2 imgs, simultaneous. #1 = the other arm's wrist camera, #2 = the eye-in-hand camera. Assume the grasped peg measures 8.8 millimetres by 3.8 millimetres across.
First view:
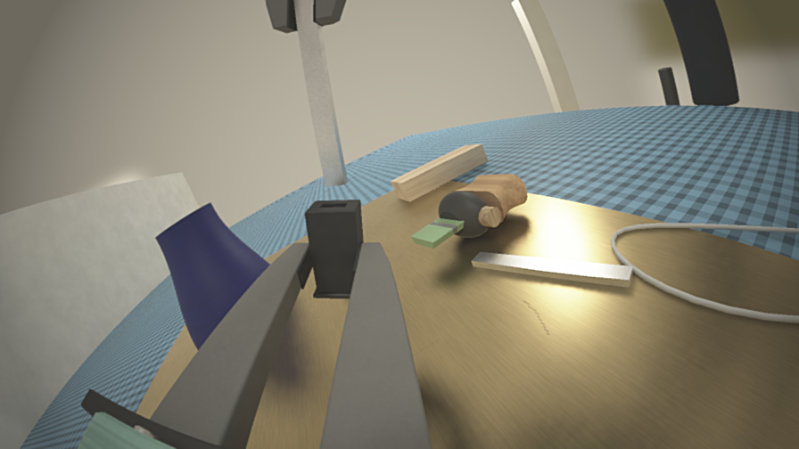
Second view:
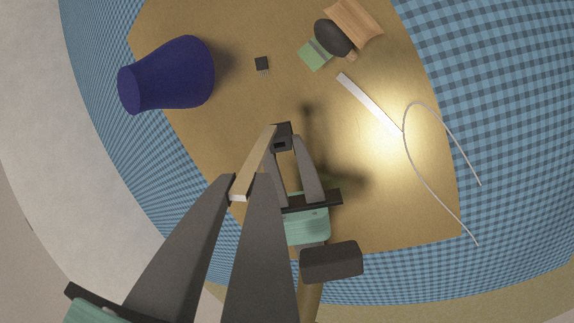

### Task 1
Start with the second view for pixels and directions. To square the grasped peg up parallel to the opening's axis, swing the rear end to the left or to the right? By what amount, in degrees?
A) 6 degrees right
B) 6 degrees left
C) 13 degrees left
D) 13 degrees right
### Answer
A

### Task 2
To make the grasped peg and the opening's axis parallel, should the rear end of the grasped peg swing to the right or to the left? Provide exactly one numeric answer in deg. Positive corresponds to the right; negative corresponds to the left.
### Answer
6

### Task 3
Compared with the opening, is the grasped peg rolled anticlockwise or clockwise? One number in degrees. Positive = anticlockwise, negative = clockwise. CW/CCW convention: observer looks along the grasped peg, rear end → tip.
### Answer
-10

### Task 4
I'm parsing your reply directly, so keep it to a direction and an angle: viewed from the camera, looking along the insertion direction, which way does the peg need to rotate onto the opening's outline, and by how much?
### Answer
counterclockwise 10°

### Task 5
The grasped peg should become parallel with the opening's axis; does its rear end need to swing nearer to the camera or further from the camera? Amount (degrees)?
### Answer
Nearer, 4 degrees

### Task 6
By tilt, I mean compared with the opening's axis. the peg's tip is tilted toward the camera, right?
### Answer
yes

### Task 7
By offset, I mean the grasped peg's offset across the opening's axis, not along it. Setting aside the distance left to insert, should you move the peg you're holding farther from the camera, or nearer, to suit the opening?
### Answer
Farther

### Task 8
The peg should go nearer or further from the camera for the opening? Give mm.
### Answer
Further, 15.3 mm.

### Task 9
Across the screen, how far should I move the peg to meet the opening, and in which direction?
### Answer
8.9 mm to the right
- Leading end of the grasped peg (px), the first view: (336, 184)
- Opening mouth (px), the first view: (333, 205)
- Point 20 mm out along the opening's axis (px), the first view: (328, 150)
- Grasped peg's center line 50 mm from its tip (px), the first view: (314, 64)
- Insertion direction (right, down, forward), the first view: [0.02, 0.92, 0.38]
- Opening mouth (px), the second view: (279, 145)
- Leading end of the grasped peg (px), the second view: (271, 127)
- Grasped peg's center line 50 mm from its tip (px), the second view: (255, 160)
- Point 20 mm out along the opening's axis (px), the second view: (278, 156)
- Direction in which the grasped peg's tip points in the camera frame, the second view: [0.12, -0.53, 0.84]
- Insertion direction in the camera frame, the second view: [0.01, -0.49, 0.87]
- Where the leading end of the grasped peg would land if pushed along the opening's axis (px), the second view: (271, 125)
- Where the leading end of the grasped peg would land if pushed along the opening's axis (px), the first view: (337, 192)
